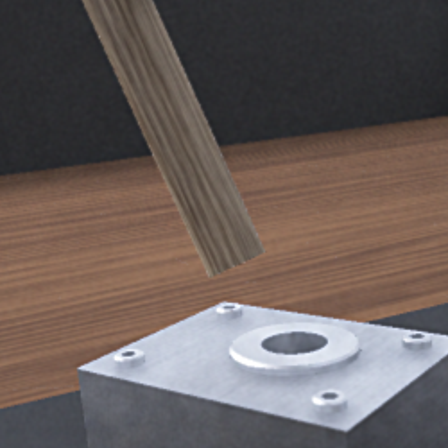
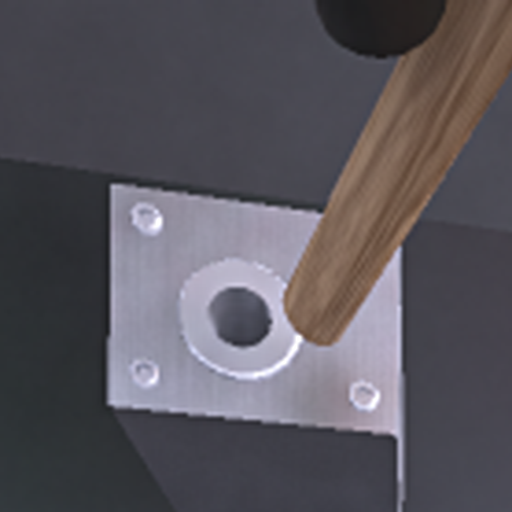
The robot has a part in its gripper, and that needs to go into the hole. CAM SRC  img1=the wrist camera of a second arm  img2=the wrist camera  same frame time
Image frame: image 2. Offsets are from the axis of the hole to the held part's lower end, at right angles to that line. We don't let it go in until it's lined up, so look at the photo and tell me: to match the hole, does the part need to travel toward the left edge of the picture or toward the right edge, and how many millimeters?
Toward the left edge, 11 mm
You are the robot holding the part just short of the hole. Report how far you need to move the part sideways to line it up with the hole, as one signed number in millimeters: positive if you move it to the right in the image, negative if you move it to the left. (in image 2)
-11 mm
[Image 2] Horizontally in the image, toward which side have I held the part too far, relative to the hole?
The right.
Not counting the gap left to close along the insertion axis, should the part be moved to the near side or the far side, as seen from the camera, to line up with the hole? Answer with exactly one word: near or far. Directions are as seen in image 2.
far
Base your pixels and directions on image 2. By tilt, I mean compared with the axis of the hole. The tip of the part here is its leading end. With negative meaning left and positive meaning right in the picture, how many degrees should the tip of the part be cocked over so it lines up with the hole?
25°
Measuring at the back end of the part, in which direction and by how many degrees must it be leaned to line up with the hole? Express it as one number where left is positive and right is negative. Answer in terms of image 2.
+25°
